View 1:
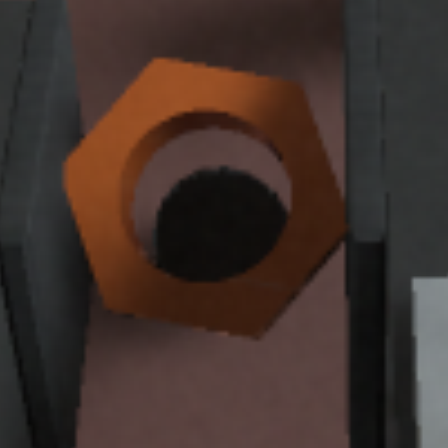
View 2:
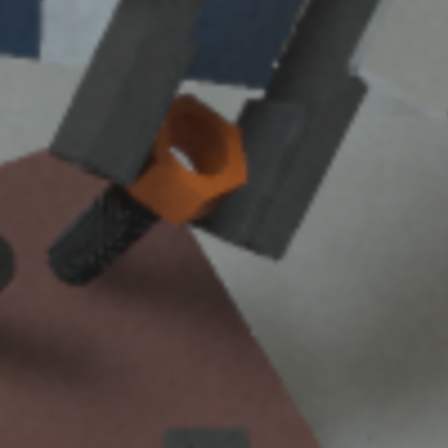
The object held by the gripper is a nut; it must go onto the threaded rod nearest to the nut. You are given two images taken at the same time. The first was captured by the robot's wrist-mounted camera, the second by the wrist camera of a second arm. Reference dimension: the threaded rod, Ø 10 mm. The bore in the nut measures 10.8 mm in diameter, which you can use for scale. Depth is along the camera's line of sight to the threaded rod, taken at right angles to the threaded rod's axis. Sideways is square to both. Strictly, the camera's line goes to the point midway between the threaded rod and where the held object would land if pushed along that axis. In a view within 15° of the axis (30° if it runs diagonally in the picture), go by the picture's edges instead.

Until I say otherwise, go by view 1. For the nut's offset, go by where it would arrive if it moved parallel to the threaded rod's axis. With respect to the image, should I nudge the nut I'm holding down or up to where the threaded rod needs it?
down
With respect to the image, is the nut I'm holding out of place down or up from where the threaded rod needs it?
up
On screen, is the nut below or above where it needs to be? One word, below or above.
above
